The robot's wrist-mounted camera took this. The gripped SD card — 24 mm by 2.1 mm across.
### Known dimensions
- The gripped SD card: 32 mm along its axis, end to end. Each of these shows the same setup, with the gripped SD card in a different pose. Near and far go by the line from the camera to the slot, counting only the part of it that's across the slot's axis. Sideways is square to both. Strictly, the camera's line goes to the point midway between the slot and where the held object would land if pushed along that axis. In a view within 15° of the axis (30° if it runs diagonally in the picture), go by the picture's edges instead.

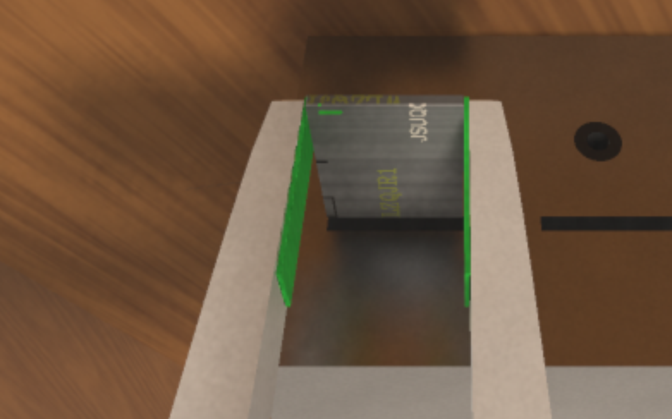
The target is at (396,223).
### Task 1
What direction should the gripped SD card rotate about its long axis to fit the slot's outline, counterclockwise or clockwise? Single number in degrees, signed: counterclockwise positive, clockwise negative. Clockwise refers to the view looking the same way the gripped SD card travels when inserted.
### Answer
0.0
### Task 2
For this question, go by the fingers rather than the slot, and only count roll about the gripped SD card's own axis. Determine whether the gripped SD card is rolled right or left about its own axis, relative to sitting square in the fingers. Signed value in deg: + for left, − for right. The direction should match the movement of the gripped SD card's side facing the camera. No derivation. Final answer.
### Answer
0.0
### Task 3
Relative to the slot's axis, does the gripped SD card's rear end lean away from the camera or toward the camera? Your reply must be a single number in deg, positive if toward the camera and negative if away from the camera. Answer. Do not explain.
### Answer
0.0
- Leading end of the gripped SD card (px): (395,212)
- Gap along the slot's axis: 3.6 mm

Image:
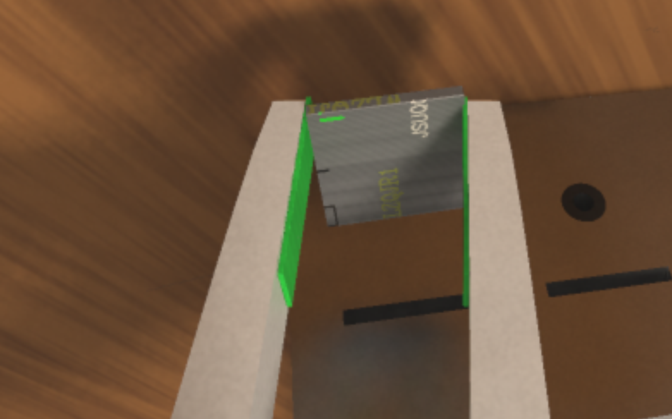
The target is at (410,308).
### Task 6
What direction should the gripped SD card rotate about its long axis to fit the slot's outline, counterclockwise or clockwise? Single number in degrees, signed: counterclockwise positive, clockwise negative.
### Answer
0.5
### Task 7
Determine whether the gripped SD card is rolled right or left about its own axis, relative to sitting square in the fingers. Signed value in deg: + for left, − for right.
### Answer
-9.2
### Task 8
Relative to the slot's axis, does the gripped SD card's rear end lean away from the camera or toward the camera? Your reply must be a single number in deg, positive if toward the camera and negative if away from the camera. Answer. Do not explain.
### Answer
2.3
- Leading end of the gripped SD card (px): (395,212)
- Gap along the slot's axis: 18.9 mm

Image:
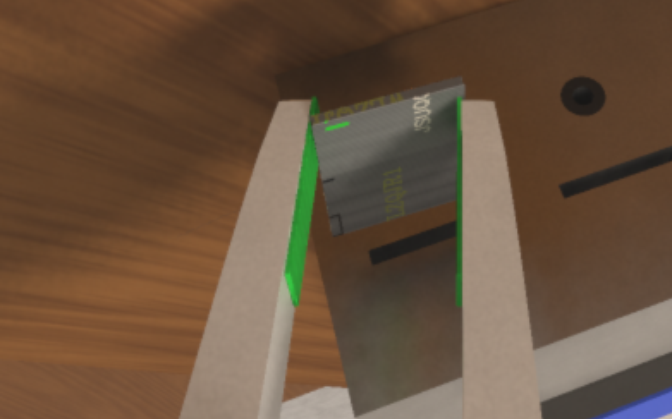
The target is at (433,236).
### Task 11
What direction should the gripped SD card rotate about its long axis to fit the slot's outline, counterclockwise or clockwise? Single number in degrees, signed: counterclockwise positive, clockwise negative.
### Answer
-0.7
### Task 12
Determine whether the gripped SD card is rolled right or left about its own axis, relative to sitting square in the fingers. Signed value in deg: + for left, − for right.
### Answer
-19.0
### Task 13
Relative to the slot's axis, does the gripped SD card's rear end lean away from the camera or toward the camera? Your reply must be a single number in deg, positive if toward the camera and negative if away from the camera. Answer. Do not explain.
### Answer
-8.0
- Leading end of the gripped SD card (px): (398,212)
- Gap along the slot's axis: 12.8 mm

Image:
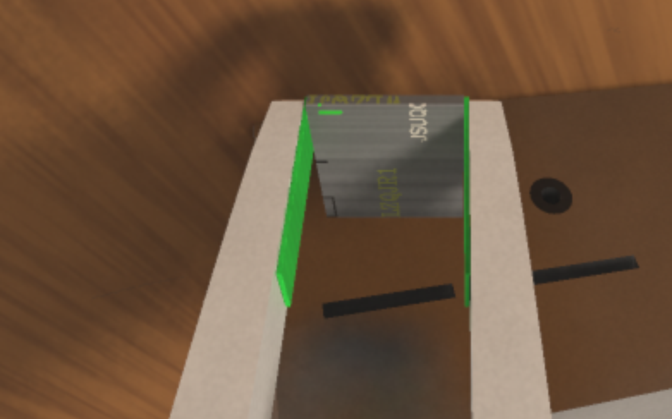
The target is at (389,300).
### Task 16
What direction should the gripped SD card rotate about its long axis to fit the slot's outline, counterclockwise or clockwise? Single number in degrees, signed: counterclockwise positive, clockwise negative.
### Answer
13.8
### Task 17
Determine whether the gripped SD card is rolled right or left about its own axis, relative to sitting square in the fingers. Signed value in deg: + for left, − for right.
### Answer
0.0
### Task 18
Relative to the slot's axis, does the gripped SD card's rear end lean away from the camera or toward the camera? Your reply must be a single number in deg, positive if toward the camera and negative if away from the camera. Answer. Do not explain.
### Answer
4.7
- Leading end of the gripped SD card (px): (395,212)
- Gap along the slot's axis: 19.5 mm

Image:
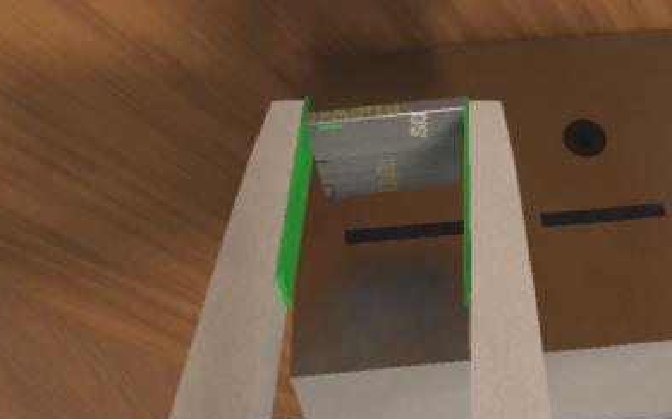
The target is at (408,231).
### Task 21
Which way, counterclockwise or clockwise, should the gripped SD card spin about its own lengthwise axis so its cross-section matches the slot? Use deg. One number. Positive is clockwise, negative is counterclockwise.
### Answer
2.0
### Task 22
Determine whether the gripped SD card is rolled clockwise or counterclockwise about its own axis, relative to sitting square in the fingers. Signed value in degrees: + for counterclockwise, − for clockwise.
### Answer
7.4
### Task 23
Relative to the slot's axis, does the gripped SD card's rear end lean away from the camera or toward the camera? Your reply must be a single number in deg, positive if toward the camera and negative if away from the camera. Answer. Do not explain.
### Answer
10.1
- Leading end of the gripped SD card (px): (392,185)
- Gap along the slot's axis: 15.9 mm

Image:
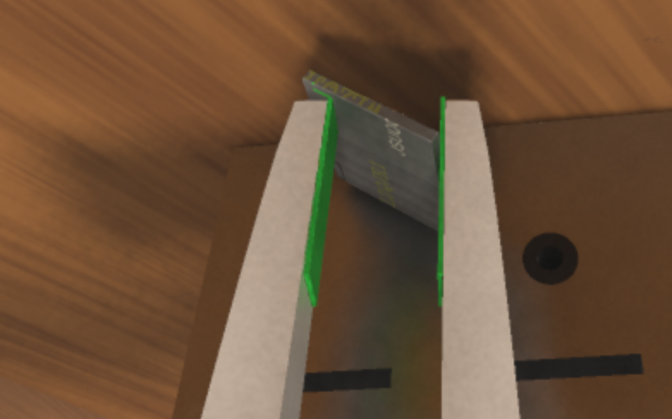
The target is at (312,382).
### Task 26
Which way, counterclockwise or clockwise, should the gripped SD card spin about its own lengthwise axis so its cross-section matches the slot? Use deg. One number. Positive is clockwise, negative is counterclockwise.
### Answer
-31.3
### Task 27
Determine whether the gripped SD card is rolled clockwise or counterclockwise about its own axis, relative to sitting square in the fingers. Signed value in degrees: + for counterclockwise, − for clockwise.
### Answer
-30.8
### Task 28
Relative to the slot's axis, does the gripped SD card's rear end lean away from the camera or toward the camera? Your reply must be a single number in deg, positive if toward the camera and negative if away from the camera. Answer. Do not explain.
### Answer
5.8
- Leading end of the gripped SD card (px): (395,202)
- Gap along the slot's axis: 1.3 mm

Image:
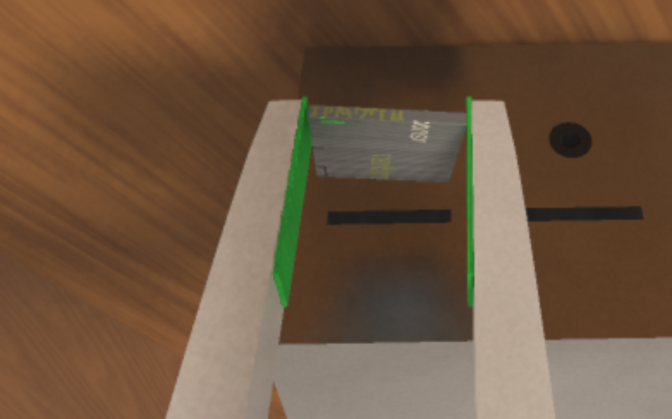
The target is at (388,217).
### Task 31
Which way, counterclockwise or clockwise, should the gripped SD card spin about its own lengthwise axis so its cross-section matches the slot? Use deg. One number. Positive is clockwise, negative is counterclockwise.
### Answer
-1.0
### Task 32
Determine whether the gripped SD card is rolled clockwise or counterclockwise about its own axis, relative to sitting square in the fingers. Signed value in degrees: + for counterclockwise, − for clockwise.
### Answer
-0.9
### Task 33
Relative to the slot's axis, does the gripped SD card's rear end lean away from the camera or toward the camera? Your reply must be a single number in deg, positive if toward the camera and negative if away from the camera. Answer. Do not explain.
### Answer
18.2
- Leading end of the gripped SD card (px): (383,173)
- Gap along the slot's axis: 18.7 mm

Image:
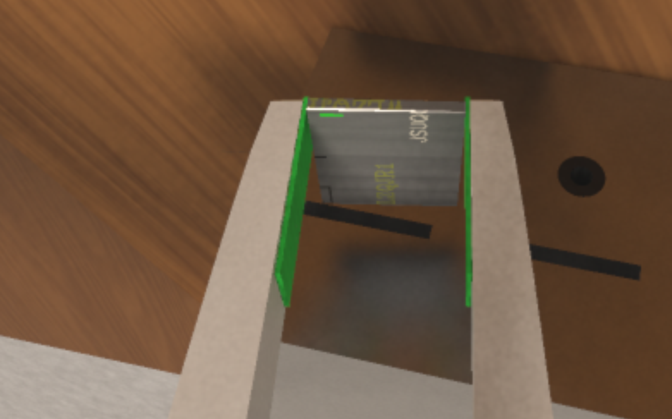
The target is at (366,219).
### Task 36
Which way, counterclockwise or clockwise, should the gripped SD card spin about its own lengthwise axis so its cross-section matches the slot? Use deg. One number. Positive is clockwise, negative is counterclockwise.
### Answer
12.1
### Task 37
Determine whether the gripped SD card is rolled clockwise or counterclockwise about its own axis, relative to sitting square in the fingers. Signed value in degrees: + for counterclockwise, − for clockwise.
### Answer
-0.1
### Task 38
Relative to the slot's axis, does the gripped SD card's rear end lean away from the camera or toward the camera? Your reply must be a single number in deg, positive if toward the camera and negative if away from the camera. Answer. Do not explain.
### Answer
6.3
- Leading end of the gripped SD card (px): (390,199)
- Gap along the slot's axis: 8.7 mm
